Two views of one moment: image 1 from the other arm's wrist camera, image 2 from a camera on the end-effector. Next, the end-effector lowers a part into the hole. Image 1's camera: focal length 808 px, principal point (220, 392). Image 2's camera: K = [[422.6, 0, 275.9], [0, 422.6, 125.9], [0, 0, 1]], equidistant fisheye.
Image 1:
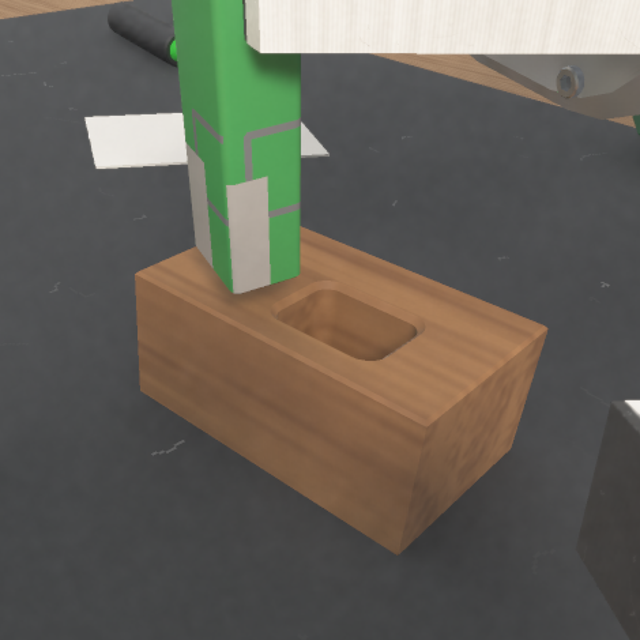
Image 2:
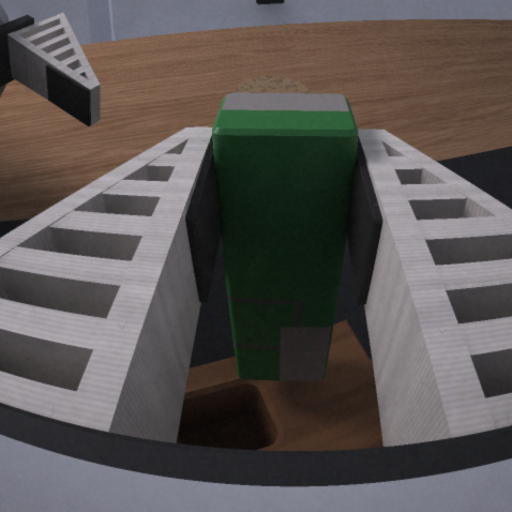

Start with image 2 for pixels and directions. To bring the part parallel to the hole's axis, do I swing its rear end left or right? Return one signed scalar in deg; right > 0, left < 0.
4
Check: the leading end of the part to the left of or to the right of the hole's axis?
Right
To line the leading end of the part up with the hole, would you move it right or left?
Left
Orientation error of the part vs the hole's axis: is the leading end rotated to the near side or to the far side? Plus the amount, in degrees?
Near side, 7 degrees
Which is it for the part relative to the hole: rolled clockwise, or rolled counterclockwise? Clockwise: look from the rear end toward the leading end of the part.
Clockwise
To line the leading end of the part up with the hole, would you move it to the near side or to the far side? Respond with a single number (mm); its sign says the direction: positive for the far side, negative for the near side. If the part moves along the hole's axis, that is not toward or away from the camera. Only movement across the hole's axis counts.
-14.8
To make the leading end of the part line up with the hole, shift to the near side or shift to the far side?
Near side
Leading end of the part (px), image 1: (246, 260)
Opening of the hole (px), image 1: (346, 317)
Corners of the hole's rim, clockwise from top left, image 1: (269, 311), (326, 280), (425, 324), (370, 361)
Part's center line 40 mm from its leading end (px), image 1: (235, 37)
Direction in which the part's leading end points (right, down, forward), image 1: [0.07, 0.73, 0.68]
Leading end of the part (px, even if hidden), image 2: (281, 357)
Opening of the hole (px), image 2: (221, 423)
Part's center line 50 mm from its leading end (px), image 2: (284, 178)
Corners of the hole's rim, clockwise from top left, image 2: (163, 402), (255, 378), (282, 440), (183, 469)
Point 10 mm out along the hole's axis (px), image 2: (219, 410)
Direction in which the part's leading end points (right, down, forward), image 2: [0.00, 0.90, 0.44]
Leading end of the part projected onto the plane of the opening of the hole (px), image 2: (279, 370)
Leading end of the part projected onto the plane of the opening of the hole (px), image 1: (244, 299)
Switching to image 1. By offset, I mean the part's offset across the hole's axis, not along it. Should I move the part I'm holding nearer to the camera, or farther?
I should move it nearer.
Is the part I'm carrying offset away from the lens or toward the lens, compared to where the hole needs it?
It's offset away from the lens.
